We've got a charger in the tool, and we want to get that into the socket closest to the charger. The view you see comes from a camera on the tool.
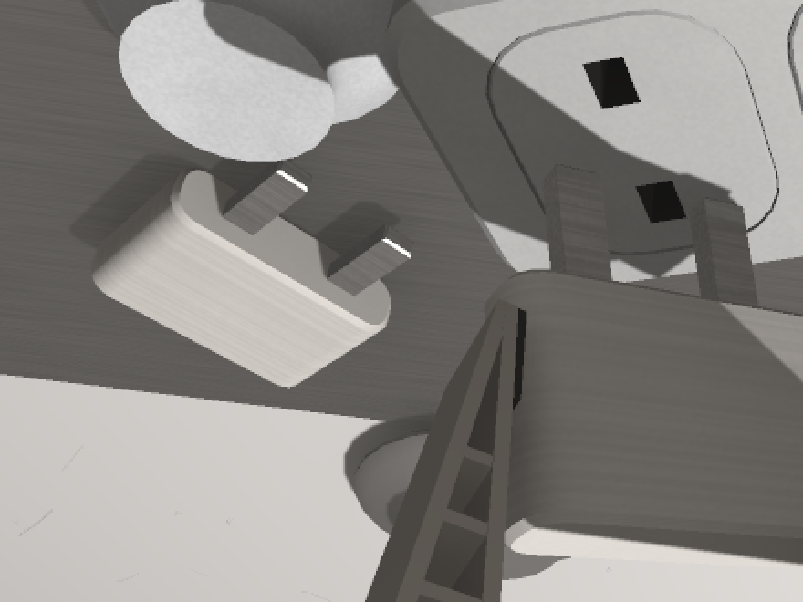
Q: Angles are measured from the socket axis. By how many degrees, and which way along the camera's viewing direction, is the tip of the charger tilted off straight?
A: 11° toward the camera

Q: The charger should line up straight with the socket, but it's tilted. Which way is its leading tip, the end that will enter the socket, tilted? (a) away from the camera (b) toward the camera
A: b

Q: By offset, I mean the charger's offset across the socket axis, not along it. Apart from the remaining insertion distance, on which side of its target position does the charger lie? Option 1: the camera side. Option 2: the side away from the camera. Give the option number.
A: 2

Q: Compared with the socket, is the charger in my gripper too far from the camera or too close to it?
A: It's too far from the camera.

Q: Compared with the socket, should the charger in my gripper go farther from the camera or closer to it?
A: It should go closer to the camera.

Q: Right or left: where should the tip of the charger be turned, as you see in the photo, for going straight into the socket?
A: right

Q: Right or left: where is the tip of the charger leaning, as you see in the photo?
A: left

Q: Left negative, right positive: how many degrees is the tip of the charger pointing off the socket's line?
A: -10°

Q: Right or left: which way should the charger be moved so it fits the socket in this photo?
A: left

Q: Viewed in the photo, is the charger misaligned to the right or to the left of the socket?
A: Right

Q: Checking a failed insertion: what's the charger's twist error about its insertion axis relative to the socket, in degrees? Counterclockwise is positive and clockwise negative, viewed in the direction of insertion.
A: 44°

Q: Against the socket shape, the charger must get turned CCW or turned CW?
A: CW

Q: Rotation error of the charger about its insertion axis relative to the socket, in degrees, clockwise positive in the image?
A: -44
